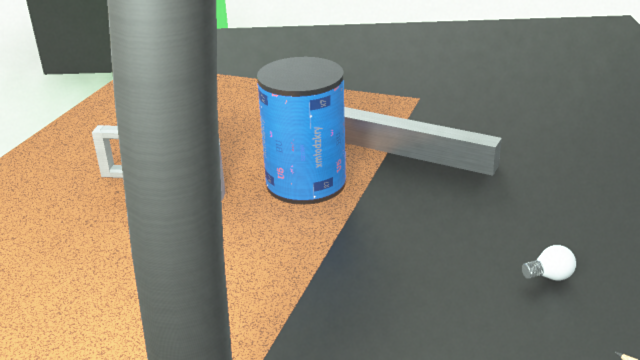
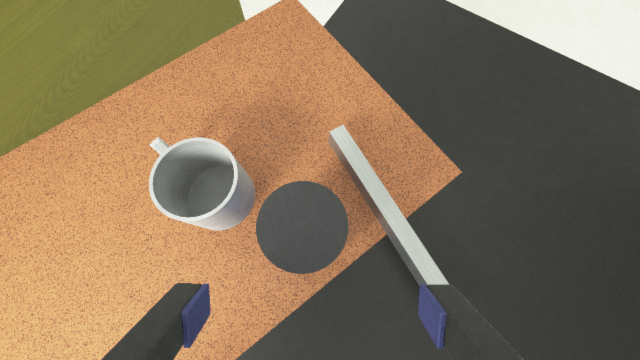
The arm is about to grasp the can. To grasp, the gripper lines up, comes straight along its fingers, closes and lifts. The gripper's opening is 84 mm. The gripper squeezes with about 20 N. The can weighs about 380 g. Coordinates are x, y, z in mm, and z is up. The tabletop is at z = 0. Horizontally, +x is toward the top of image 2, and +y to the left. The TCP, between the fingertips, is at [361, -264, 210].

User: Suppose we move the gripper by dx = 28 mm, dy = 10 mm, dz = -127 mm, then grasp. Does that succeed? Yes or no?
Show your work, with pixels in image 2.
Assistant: Open fingertips: [256, 245] and [352, 245]
Their height above the table: 83 mm
Way in: clear.
The fingers overlap it by 33 mm from their tips.
Width at the pads: 70 mm
Once gripped, the pads press on it about 15° from head-on.
Weight: about 380 g
Center of mass: [304, 232]
The pads can hold that.
Answer: Yes
